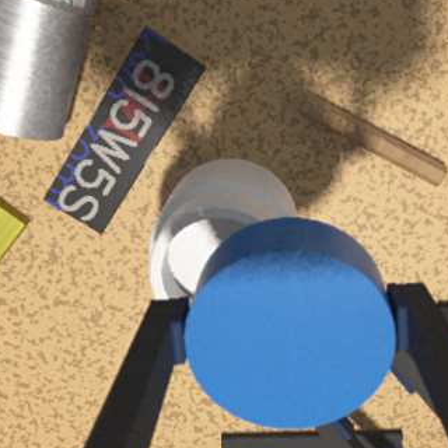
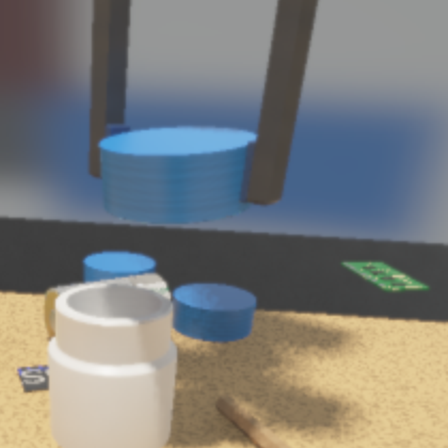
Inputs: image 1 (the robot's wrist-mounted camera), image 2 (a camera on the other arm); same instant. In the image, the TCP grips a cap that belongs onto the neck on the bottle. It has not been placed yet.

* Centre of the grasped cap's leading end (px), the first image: (290, 304)
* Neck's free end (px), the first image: (220, 274)
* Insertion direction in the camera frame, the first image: [-0.04, -0.30, 0.95]
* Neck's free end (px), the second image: (114, 301)
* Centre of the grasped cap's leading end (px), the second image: (177, 202)
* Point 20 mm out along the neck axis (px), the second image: (115, 246)
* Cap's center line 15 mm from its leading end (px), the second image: (177, 151)
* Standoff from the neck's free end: 36.6 mm
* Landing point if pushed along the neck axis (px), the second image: (168, 311)
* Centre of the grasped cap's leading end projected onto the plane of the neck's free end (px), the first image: (288, 256)

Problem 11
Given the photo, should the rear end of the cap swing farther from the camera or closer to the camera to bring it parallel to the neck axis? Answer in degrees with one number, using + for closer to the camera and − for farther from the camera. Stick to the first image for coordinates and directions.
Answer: 6.3

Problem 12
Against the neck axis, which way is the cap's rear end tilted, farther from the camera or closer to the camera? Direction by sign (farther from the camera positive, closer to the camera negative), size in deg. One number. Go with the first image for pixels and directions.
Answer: 6.3

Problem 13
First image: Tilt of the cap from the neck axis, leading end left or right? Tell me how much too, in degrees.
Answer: Right, 0.9°

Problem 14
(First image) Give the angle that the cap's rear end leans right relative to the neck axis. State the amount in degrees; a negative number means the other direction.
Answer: -0.9

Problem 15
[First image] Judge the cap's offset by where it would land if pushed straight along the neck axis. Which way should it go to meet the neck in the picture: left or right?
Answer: Left

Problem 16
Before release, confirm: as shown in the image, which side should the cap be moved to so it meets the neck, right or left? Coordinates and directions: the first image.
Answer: Left

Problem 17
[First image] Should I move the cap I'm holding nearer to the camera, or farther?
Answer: I should move it farther.

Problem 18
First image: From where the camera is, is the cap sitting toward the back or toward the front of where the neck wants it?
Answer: front

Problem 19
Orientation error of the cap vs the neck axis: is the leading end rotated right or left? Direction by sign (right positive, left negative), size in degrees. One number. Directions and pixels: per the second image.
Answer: 4.9

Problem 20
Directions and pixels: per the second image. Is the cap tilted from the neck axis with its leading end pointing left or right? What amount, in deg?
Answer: Right, 4.9°
